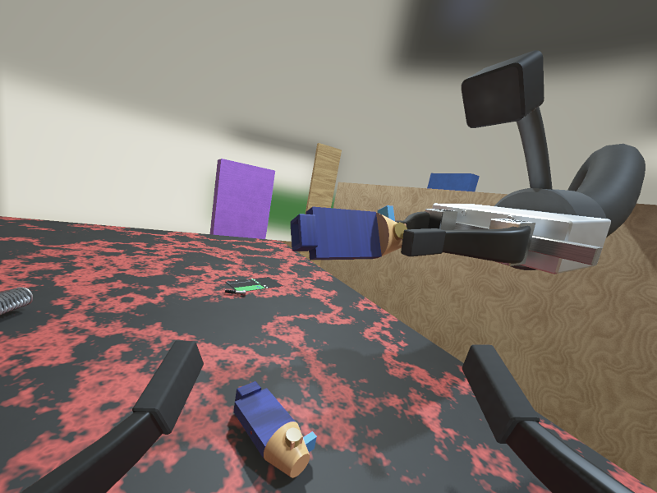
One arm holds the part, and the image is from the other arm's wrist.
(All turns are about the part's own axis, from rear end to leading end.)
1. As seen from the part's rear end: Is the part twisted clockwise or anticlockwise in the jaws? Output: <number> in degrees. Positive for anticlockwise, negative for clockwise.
-25.6
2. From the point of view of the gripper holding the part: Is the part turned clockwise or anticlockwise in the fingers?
Clockwise
